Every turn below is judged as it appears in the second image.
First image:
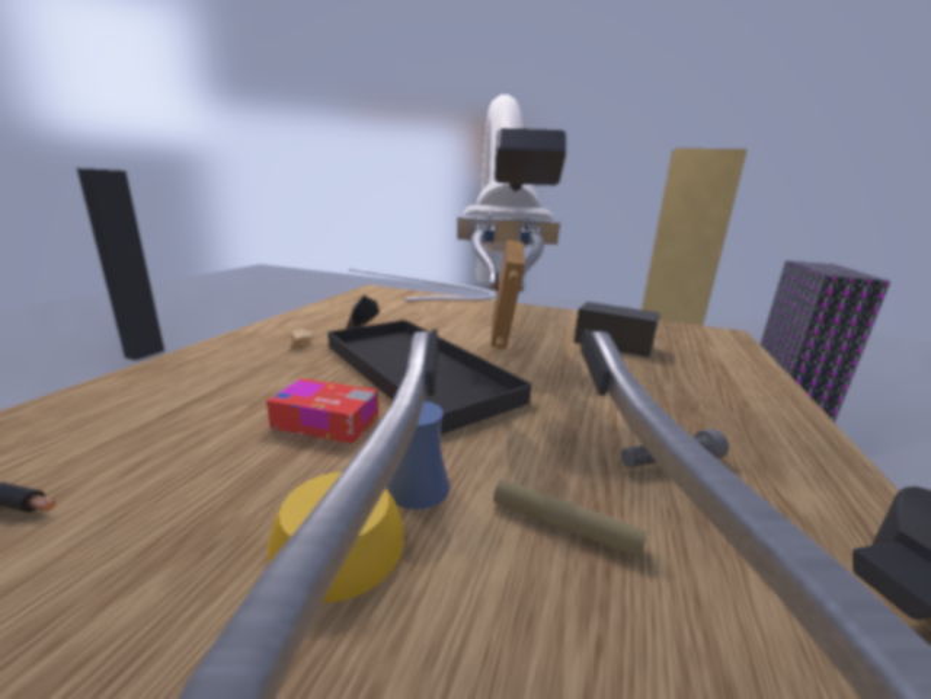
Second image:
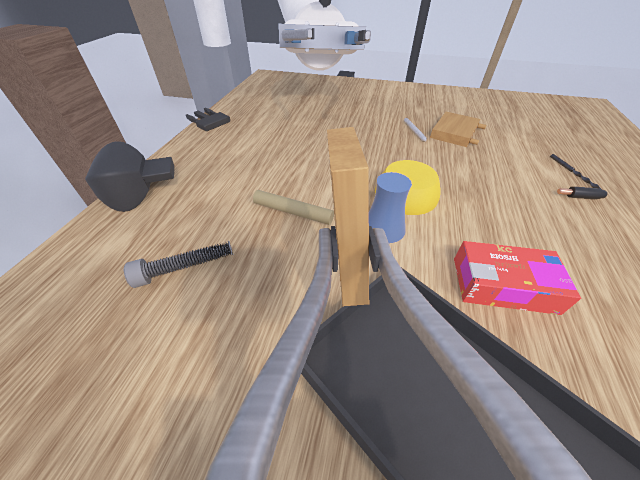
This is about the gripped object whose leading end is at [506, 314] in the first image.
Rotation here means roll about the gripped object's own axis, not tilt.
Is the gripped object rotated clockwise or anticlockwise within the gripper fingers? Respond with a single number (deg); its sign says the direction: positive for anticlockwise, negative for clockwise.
6
